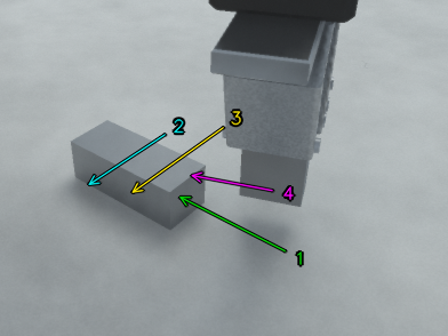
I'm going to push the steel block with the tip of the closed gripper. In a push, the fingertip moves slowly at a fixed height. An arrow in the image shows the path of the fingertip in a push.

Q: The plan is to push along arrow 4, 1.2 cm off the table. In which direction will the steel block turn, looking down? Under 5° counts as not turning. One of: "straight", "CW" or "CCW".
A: straight
